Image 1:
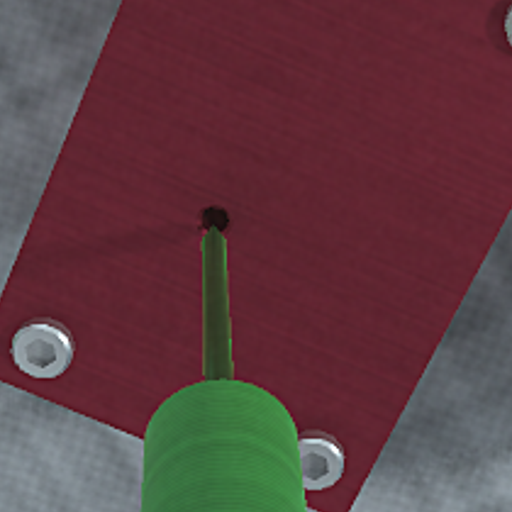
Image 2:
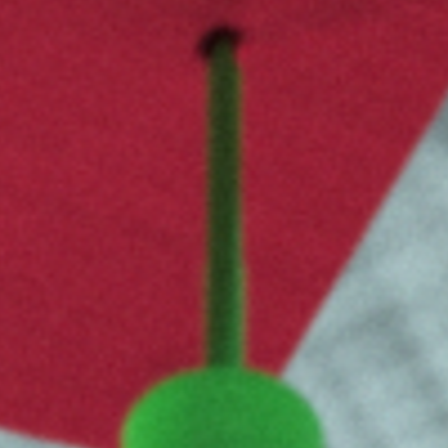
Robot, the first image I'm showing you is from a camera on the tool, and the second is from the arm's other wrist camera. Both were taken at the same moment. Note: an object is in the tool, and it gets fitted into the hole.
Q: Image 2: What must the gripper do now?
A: Tilt the object's back end 7° right and 2° farther from the camera, pivoting on its tip. Then guide it straight in.
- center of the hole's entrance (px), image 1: (214, 221)
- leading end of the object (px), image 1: (213, 227)
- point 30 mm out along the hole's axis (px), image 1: (170, 389)
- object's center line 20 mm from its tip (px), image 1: (217, 335)
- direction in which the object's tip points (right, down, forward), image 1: [-0.04, -0.36, 0.93]
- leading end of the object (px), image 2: (224, 43)
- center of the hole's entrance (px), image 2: (222, 48)
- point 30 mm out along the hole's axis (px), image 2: (288, 378)
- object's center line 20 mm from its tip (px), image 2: (224, 250)
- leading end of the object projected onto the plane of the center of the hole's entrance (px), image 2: (223, 41)
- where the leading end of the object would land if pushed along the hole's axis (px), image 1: (213, 226)
